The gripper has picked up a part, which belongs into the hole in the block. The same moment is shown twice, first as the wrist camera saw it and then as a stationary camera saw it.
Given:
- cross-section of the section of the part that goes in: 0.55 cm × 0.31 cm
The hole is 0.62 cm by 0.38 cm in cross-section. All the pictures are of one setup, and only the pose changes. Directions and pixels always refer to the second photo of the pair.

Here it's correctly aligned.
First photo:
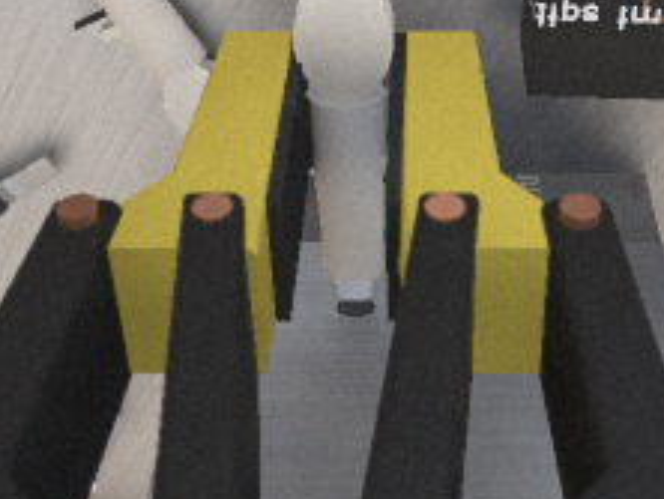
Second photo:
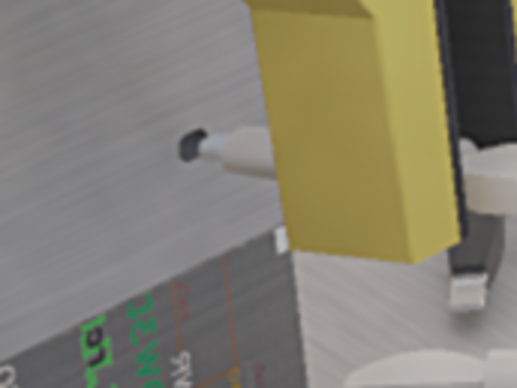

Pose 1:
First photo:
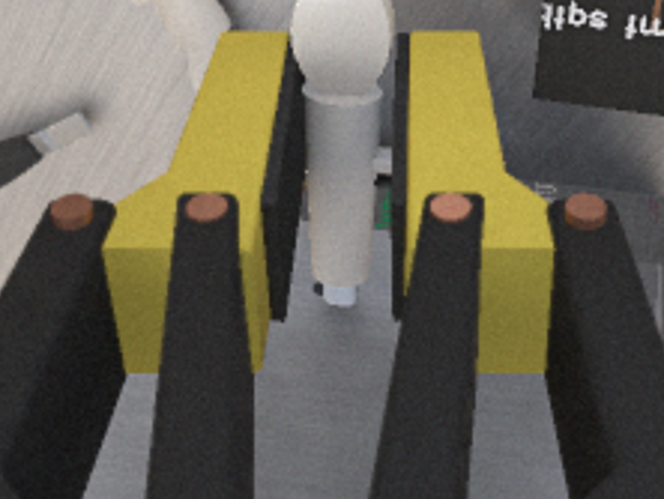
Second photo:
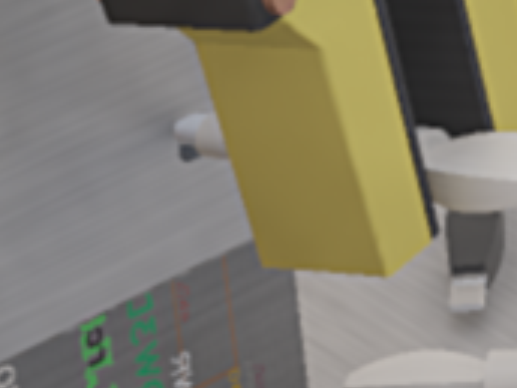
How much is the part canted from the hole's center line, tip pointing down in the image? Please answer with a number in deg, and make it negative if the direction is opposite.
-2
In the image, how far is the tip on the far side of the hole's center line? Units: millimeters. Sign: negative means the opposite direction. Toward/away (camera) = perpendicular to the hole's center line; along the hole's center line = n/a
-3.0
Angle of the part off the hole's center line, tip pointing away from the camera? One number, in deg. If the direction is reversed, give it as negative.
0
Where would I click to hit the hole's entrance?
[193, 145]
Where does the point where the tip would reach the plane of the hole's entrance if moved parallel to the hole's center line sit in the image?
[180, 127]
